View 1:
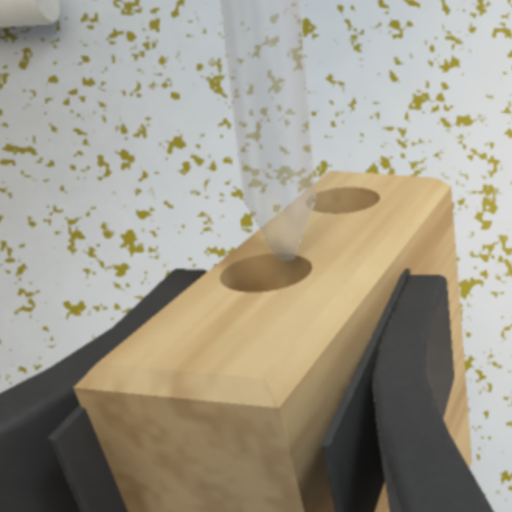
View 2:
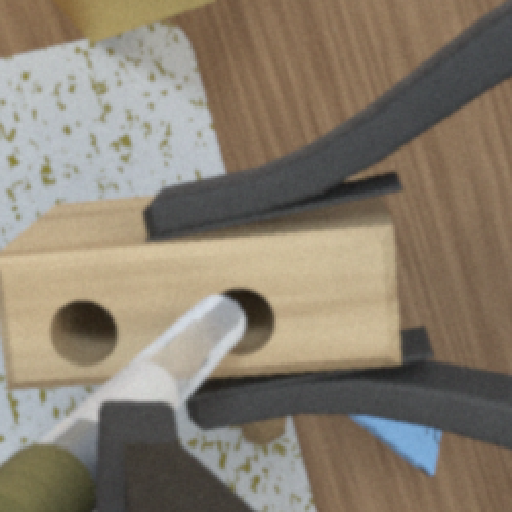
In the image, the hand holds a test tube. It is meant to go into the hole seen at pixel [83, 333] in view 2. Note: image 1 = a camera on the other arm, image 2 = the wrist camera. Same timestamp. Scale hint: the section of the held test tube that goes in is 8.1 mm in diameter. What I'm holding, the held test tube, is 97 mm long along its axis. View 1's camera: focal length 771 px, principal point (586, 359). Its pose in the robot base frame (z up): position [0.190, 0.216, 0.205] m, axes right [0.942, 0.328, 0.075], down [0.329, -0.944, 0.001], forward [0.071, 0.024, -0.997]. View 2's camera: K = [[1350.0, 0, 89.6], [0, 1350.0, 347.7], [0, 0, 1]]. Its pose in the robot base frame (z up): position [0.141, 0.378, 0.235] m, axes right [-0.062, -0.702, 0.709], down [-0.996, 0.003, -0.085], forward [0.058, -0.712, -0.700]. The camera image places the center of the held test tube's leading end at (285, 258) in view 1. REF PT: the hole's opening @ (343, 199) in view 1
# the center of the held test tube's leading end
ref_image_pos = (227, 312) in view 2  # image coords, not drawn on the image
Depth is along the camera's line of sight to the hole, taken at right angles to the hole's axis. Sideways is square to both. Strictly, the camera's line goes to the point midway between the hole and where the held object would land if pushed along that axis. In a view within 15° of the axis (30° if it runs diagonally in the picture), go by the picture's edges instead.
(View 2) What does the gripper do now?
Swing the test tube's back end 9 deg to the right, pivoting on its leading end. Shift the test tube 22.3 mm to the left and 4.4 mm toward the bottom of the picture. Then slide it straight in.
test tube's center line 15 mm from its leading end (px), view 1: (273, 133)
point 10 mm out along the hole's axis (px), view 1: (332, 133)
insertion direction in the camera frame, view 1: [-0.02, 0.84, 0.55]
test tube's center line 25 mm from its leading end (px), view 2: (189, 350)
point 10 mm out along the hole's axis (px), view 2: (73, 349)
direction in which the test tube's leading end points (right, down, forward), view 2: [0.30, -0.23, 0.93]
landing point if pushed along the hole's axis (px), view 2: (228, 310)
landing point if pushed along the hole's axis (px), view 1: (287, 267)
